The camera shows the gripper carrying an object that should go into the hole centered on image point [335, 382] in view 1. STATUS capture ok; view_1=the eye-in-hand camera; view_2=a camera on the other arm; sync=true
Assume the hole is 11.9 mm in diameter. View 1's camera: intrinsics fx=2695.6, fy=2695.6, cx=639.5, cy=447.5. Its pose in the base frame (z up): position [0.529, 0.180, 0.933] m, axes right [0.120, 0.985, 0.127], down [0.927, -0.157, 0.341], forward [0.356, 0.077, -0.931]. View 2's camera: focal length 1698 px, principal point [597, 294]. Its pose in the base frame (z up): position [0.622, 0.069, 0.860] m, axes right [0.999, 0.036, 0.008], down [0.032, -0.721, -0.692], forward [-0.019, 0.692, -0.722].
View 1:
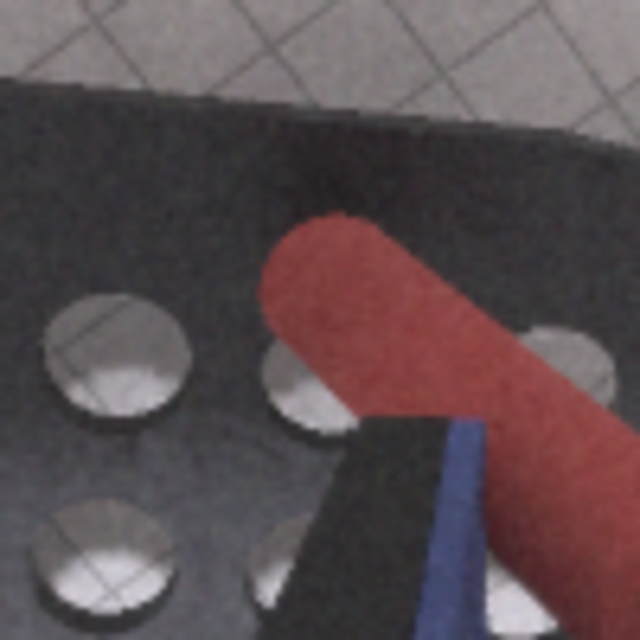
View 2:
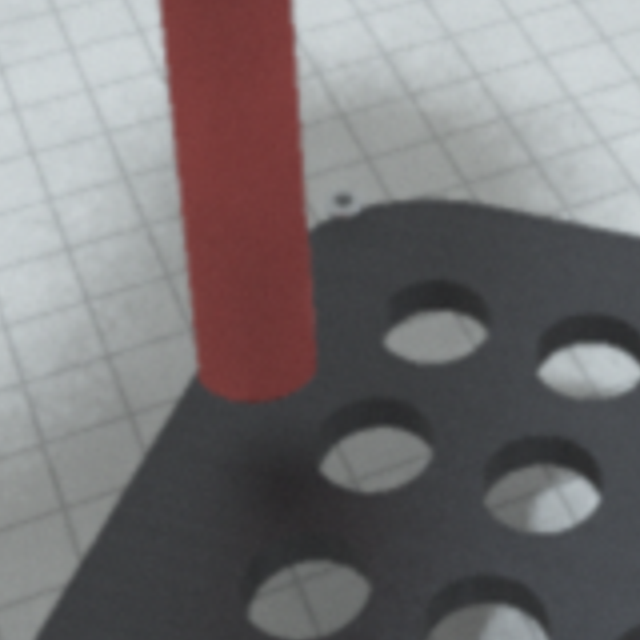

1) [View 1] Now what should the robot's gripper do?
Swing the object's rear end 15 degrees left, pivoting on its tip. Move the object 11 mm away from the camera. Then slide it straight in.
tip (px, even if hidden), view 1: [328, 284]
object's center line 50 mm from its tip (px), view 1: [565, 496]
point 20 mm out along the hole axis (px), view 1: [341, 470]
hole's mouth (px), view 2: [374, 443]
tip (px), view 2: [258, 376]
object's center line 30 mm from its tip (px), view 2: [233, 88]
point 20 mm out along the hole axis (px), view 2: [355, 303]
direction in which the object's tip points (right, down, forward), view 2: [-0.03, 0.85, 0.52]
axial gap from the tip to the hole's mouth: 8 mm
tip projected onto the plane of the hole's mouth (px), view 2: [269, 431]
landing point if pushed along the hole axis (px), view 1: [326, 254]
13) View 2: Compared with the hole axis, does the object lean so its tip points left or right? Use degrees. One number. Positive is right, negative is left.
-5
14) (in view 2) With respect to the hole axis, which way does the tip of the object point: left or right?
left
